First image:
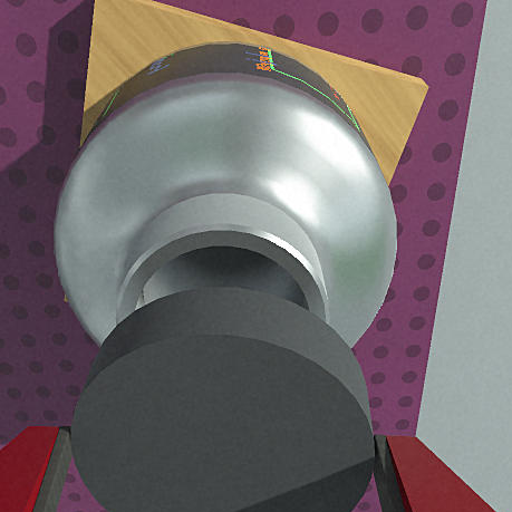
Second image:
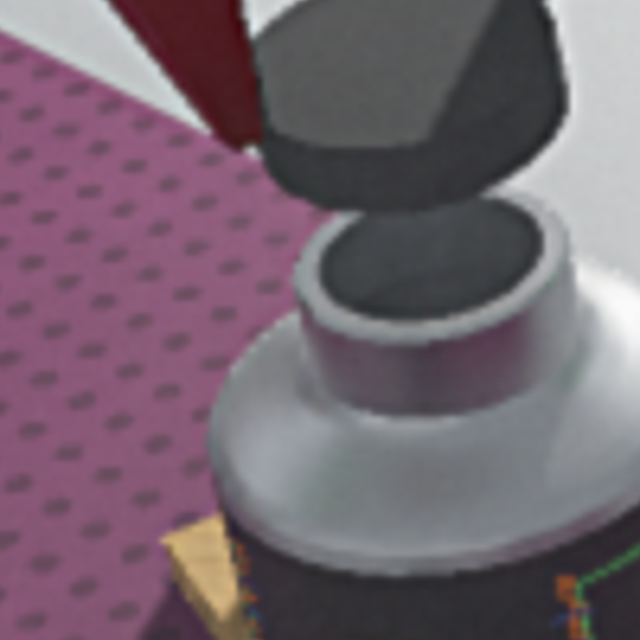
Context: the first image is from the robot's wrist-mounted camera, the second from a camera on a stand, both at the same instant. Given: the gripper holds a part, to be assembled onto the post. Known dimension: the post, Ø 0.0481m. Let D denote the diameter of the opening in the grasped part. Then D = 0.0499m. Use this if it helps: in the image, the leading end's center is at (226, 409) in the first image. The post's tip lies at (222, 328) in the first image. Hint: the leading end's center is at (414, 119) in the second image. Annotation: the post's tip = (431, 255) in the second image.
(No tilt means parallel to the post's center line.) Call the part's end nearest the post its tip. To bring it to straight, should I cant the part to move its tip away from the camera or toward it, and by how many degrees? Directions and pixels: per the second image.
Tip toward the camera, 3°

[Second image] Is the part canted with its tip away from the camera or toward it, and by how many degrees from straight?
Tip away from the camera, 3°

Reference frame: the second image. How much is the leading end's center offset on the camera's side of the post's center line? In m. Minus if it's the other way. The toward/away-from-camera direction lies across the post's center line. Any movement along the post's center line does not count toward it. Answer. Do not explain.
-0.0001

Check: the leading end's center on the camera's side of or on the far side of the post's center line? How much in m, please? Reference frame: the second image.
far side, 0.0001 m

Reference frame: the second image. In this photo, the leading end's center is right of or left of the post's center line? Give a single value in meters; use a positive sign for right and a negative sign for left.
0.0015

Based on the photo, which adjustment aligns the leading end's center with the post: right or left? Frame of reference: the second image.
left

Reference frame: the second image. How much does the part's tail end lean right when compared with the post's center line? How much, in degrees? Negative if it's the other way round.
-2

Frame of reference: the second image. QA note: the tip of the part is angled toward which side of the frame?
Right
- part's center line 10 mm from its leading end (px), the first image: (222, 444)
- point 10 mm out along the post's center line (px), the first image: (221, 353)
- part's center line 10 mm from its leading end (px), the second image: (403, 73)
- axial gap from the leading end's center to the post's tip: 0.0283 m
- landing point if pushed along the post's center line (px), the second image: (439, 253)
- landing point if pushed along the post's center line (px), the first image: (228, 331)

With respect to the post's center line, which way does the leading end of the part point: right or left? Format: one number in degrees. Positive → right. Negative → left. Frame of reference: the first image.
3

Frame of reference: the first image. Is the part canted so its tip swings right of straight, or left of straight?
Right
